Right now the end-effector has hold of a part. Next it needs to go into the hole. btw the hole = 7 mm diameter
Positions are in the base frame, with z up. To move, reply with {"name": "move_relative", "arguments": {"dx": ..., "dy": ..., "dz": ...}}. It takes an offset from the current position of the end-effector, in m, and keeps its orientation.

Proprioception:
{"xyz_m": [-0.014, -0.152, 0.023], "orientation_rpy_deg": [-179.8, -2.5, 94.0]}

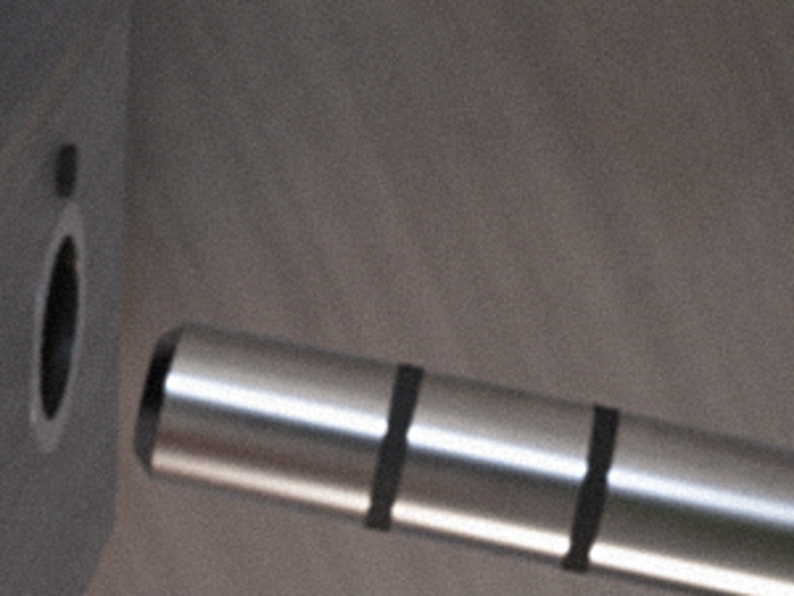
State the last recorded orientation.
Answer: [-179.8, -2.5, 94.0]
